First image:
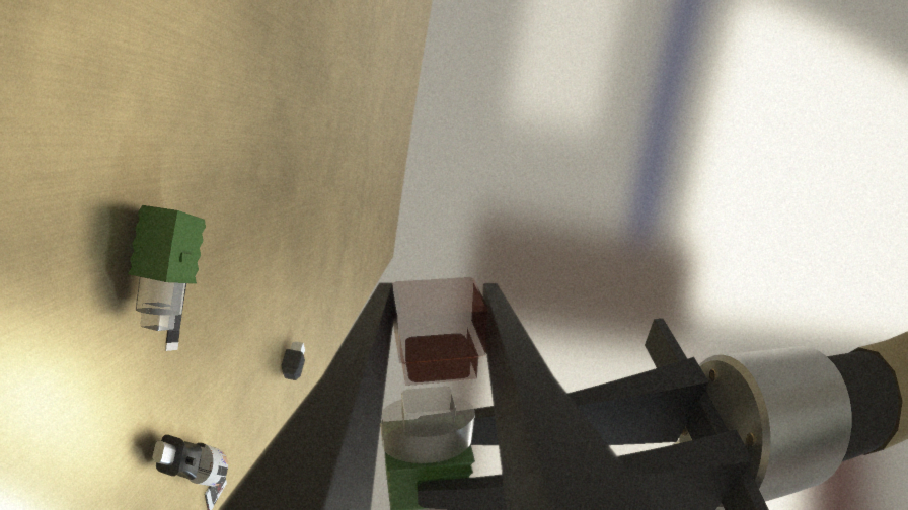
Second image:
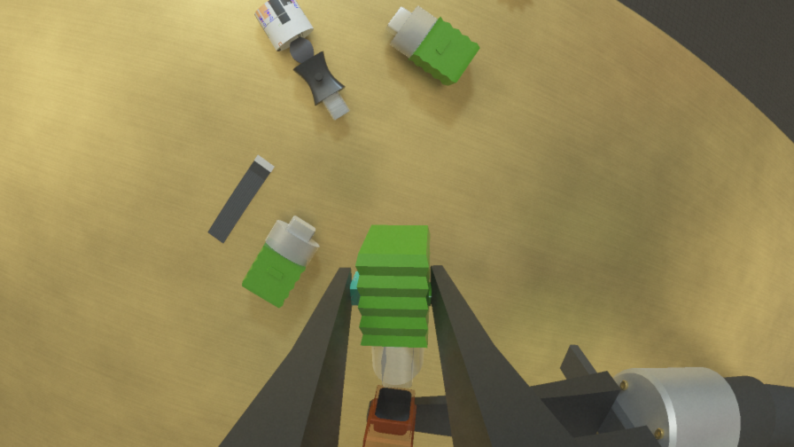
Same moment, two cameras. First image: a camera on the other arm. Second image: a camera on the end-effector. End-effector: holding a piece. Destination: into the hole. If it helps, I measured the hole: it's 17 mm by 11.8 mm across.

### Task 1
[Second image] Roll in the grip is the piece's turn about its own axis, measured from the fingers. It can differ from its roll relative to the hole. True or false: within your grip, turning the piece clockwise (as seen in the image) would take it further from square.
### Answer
True

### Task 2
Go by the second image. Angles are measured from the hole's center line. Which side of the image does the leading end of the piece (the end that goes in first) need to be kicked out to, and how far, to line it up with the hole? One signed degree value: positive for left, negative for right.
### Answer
7°

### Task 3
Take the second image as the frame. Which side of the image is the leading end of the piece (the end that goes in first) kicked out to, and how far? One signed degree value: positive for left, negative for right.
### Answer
-7°

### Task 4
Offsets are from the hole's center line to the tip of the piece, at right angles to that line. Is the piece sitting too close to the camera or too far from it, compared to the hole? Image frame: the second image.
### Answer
Too far

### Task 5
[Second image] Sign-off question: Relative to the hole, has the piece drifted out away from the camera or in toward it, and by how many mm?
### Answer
Out away from the camera, 2.5 mm

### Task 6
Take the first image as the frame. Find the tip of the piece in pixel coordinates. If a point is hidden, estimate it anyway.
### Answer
(428, 399)

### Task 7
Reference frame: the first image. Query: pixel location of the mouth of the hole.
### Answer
(437, 367)

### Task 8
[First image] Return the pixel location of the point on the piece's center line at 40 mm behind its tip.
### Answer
(426, 473)

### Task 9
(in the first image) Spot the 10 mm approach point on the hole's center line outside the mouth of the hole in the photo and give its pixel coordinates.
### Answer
(436, 394)

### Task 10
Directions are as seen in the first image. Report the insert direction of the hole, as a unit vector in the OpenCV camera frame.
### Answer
[0.03, -0.91, -0.42]

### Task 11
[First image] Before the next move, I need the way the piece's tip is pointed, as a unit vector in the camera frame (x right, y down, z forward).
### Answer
[0.06, -0.85, -0.52]

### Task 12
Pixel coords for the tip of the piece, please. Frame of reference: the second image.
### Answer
(398, 374)

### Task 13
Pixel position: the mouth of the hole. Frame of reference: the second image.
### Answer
(393, 403)

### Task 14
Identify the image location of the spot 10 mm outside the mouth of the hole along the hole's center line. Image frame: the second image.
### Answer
(396, 382)

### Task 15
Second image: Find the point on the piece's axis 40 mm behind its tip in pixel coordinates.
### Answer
(396, 268)

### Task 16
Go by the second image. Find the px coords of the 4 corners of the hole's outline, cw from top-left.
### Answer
(380, 386), (412, 390), (408, 422), (373, 417)

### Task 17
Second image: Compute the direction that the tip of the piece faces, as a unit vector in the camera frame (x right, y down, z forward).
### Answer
[0.02, 0.95, 0.30]

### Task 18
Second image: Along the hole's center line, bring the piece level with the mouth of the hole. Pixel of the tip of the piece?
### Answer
(395, 399)

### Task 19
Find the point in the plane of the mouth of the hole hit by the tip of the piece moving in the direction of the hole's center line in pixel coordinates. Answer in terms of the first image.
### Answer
(428, 368)

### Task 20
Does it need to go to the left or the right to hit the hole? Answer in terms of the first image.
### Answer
right

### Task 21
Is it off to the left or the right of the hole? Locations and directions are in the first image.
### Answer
left
